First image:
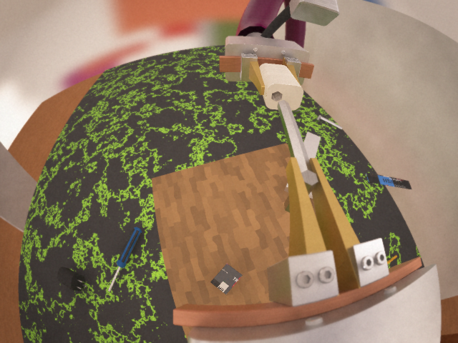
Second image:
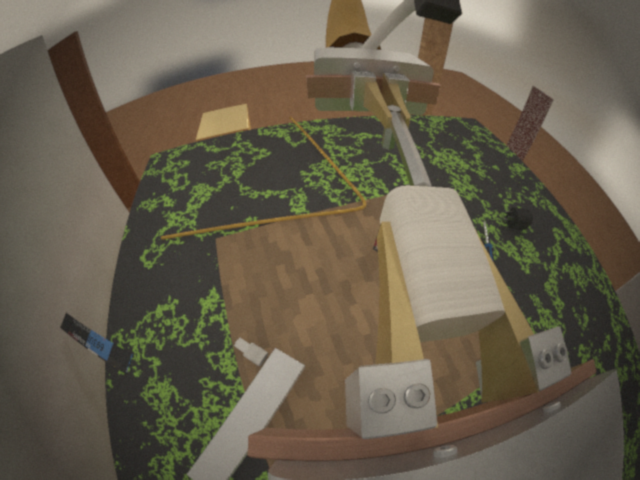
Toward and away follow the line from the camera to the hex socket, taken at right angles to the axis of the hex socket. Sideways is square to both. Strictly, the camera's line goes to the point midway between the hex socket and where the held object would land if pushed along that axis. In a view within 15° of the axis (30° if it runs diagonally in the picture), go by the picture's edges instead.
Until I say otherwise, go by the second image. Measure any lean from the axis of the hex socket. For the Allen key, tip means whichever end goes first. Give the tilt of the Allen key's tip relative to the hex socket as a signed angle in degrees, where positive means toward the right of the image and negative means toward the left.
-3°
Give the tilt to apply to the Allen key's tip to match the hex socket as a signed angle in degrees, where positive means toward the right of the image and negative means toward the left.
+3°
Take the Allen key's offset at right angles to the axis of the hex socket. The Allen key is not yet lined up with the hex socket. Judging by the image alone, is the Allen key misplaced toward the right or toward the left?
Toward the left
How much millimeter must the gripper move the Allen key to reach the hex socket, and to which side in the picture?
2.2 mm to the right
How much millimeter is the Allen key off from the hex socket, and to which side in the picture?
2.2 mm to the left
